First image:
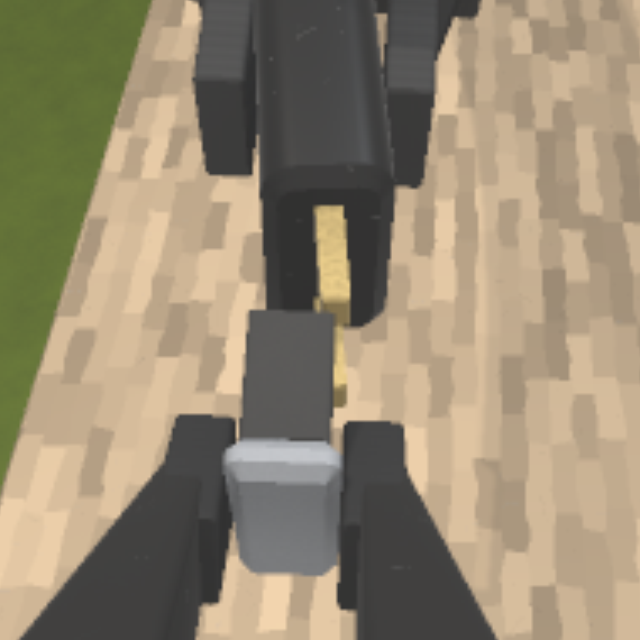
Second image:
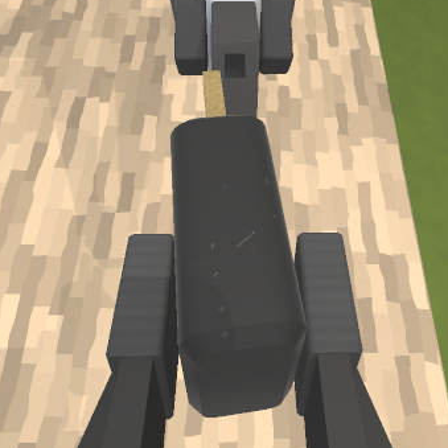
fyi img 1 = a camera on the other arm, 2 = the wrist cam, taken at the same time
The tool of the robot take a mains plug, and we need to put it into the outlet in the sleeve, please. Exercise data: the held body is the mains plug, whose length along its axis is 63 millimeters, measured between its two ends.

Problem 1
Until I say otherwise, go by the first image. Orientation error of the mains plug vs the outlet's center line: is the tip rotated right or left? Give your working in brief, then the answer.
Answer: Tip at (334, 359)
50 mm back along its center line: (317, 111)
If it were straight, that would be at (345, 94)
The difference has a component of 26.8 px left
At about 6.0 px/mm, that's 26.8 / 6.0 = 4.5 mm
Its rear end leans asin(4.5 / 50) = 5° that way, so its tip points right
Final answer: Right
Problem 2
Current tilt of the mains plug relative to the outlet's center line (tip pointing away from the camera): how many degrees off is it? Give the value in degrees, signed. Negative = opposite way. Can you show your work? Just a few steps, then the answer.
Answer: Tip at (334, 359)
50 mm back along its center line: (317, 111)
If it were straight, that would be at (345, 94)
The difference has a component of 16.9 px farther from the camera
At about 4.11 px/mm, that's 16.9 / 4.11 = 4.1 mm
Its rear end leans asin(4.1 / 50) = 5° that way, so its tip points closer to the camera
Final answer: -5
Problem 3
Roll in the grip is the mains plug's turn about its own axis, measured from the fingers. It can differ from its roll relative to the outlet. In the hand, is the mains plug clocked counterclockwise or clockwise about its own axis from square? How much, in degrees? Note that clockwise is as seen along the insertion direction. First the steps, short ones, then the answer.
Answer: Across its tip, its midline runs from (321, 359) to (348, 358)
Square in the fingers, that would run from (321, 359) to (348, 358)
So it's rolled about 0°
Final answer: 0°
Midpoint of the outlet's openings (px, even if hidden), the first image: (294, 376)
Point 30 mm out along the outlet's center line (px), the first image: (303, 206)
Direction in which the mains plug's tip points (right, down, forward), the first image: [0.06, 0.85, -0.52]
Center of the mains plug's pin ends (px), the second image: (212, 111)
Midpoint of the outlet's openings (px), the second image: (235, 100)
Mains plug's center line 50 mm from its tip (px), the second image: (235, 310)
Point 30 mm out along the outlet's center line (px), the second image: (238, 194)
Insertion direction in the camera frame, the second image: [-0.06, -0.65, 0.75]
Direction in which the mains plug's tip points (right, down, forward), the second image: [-0.15, -0.71, 0.69]
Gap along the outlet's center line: 3.3 mm
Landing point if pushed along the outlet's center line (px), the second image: (212, 102)
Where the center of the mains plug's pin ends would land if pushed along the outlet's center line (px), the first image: (333, 379)
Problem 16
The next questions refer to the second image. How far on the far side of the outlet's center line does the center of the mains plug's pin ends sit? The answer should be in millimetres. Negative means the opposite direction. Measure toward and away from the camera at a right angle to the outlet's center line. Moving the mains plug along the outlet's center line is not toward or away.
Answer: 0.6
